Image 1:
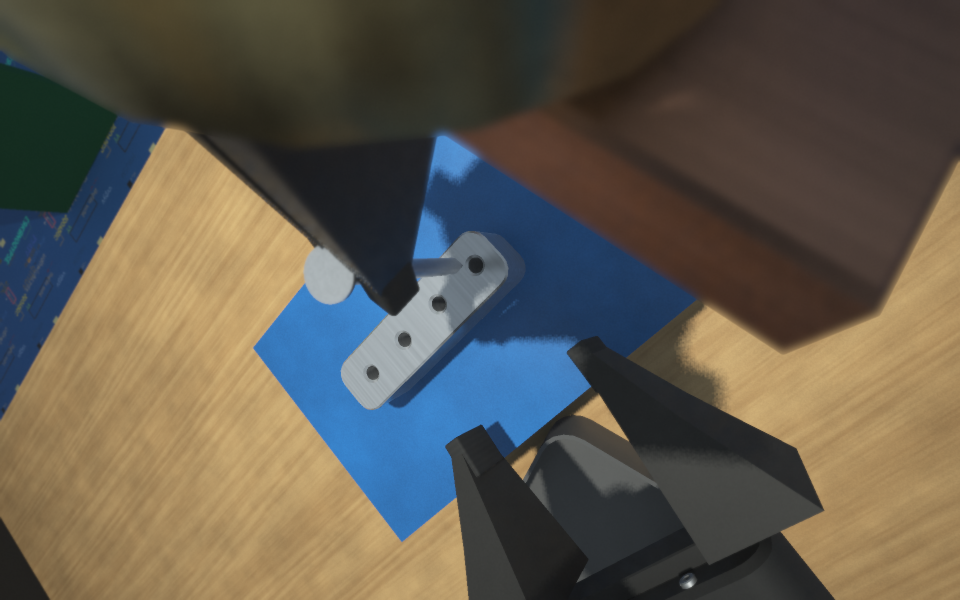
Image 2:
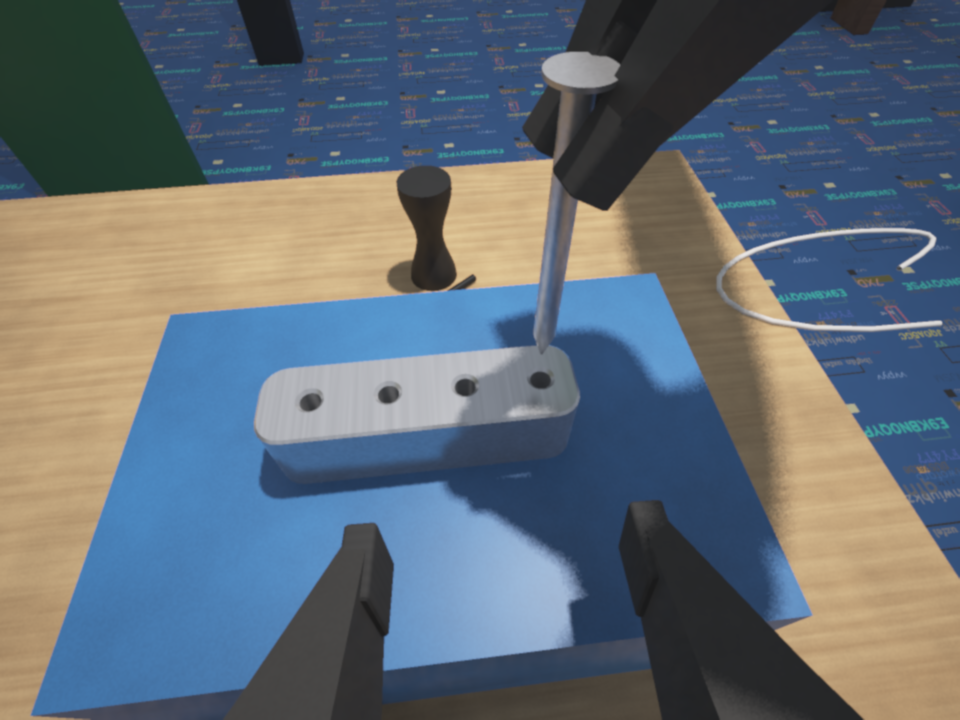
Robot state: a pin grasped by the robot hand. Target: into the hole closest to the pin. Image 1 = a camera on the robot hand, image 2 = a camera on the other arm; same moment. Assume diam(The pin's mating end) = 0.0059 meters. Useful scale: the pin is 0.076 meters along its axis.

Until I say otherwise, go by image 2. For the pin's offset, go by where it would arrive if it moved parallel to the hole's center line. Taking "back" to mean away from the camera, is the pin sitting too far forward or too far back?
too far back

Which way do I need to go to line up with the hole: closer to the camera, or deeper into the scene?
Closer to the camera.
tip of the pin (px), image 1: (461,265)
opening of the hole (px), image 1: (474,265)
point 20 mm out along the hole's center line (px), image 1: (454,266)
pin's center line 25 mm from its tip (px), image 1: (431,267)
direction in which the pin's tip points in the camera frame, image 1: [0.34, -0.10, 0.93]
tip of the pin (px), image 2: (541,353)
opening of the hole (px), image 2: (540,377)
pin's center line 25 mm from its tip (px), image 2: (550,290)
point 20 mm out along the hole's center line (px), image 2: (547,334)
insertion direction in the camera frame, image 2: [0.01, 0.60, 0.80]
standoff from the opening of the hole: 10.8 mm
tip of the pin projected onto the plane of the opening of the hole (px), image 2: (538,375)
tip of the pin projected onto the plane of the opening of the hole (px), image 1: (472,264)

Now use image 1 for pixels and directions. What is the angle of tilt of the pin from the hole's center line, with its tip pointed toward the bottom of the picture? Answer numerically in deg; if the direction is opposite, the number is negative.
0
